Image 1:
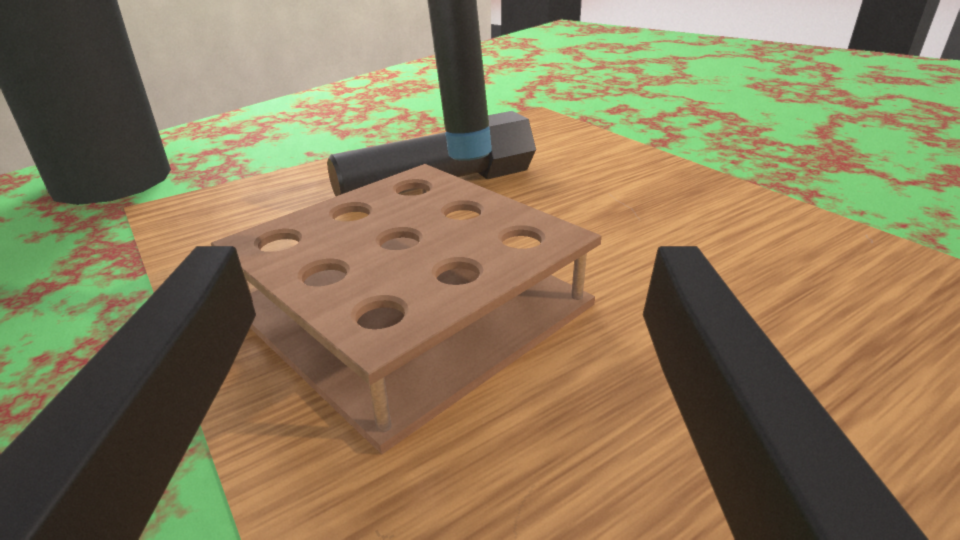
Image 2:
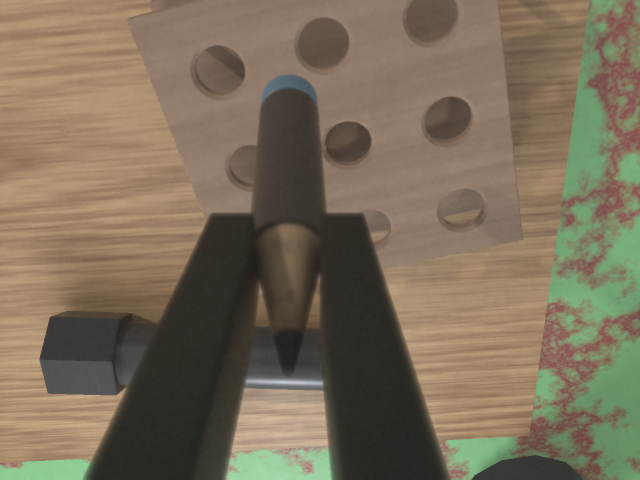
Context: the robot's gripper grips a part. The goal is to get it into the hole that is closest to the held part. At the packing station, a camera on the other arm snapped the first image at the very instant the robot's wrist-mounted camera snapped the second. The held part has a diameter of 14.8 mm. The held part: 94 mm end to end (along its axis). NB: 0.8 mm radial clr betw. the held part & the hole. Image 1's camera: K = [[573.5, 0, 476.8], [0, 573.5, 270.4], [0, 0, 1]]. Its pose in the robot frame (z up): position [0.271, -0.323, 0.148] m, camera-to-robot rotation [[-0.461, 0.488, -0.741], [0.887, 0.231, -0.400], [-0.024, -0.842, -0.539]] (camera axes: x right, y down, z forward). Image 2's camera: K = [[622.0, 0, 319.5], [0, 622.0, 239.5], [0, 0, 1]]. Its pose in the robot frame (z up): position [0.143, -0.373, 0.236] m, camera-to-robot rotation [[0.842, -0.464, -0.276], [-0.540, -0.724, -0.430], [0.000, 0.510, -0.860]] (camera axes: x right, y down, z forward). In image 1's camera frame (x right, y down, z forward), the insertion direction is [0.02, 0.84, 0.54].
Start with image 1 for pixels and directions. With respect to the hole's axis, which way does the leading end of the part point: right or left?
right
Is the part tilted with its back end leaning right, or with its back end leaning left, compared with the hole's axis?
left
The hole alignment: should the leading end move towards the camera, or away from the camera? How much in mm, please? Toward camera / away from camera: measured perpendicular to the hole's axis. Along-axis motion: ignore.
8.2 mm towards
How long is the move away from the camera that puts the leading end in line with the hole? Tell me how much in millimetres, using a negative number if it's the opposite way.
-8.2
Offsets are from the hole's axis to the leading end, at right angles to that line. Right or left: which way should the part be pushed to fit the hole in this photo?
It should be pushed to the left.
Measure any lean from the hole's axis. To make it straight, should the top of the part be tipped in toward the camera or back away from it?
It should be tipped 4.4 degrees in toward the camera.
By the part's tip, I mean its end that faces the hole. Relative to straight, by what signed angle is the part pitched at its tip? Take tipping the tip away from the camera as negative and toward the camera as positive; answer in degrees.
+4.4°
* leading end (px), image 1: (470,154)
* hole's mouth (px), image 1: (457,270)
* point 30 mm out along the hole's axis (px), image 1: (453,195)
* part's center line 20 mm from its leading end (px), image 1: (463,94)
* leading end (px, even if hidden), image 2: (289,99)
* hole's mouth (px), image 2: (324,45)
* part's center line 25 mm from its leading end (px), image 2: (289,144)
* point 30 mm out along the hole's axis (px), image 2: (324,71)
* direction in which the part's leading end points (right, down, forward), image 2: [-0.04, -0.60, 0.80]
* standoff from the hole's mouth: 41.3 mm
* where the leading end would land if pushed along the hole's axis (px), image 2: (294,59)
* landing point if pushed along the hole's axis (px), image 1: (473,258)
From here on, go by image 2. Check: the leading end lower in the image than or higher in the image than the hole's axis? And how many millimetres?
4.4 mm lower
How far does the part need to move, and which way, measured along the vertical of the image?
4.4 mm toward the top
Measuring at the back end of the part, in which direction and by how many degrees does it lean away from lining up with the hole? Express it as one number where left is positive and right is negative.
-2.2°
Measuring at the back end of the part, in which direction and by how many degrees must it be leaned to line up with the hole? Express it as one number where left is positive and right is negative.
+2.2°
